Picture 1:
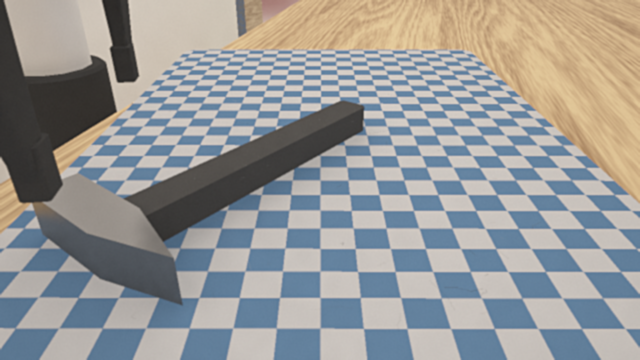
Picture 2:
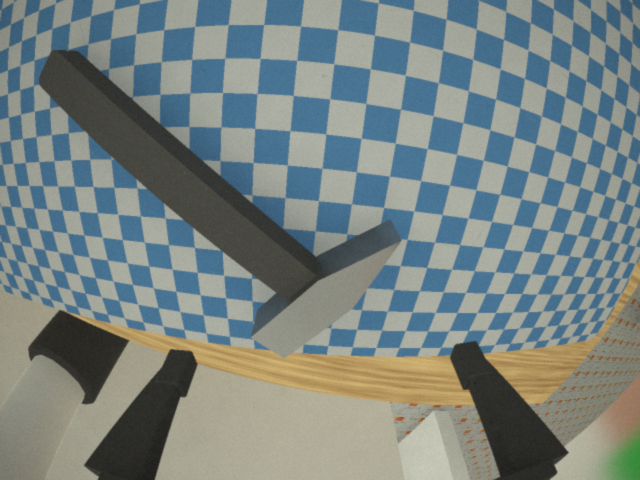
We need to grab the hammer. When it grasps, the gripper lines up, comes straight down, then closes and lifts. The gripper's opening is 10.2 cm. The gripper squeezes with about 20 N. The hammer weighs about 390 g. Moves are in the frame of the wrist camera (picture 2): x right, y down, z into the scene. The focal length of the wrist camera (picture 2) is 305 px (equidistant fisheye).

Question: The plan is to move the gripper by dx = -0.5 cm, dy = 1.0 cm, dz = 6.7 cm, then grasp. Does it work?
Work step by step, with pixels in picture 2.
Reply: Open fingertips: (231, 333) and (399, 330)
Their height above the table: 1.1 cm
Way in: clear.
The fingers overlap it by 1.3 cm from their tips.
They meet a corner or a slope.
That's too steep for friction to hold.
Answer: No
